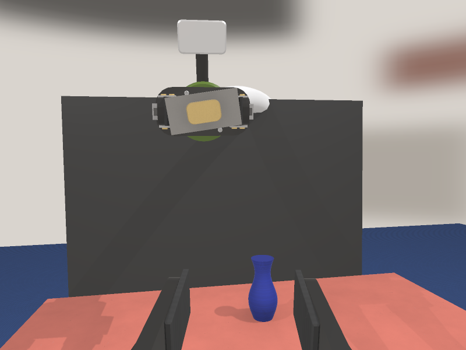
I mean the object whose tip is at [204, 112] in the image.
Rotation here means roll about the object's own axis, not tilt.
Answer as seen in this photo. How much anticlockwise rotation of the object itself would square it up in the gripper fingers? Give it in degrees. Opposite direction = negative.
-8.2
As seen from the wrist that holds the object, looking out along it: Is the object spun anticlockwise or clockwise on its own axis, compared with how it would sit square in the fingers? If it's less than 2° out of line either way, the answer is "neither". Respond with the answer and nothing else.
clockwise
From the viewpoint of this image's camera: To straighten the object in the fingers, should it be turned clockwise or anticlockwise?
clockwise
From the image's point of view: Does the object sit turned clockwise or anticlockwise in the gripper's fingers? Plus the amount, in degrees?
8.2° anticlockwise
